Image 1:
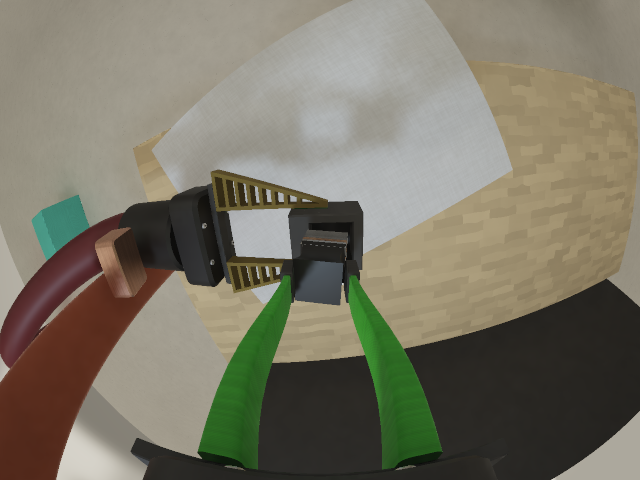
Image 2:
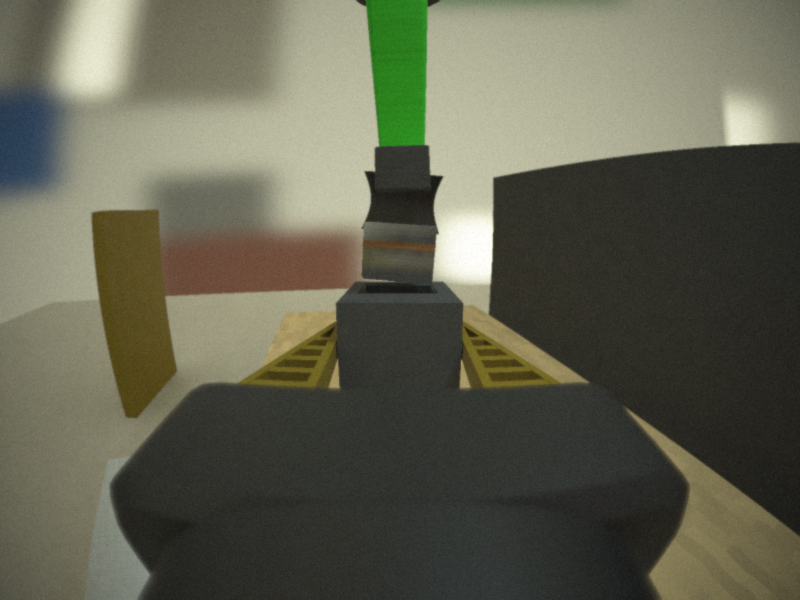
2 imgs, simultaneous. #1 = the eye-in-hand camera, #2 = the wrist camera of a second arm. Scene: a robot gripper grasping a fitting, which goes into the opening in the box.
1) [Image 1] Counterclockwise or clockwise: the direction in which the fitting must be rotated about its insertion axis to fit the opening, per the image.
counterclockwise
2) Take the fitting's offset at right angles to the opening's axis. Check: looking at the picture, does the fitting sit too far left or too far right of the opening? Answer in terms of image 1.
Too far left
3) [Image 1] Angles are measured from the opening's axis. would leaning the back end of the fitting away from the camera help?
no
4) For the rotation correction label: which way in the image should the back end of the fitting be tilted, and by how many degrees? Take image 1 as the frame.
Right, 8°
